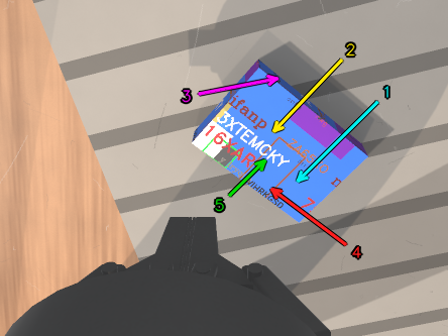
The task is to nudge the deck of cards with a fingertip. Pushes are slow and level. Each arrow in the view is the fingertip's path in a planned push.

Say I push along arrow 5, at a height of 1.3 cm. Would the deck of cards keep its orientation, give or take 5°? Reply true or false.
true
